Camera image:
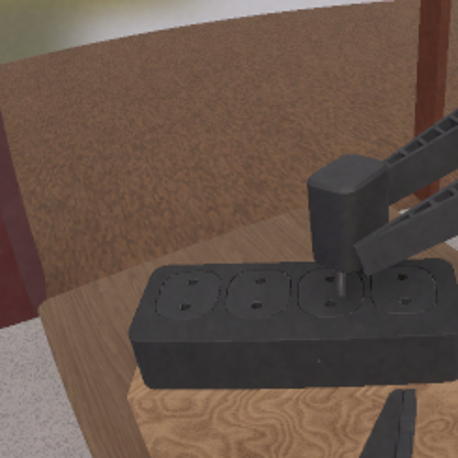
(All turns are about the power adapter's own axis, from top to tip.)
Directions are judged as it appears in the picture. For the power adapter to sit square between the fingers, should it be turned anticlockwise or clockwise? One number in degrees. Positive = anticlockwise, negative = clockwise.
-31
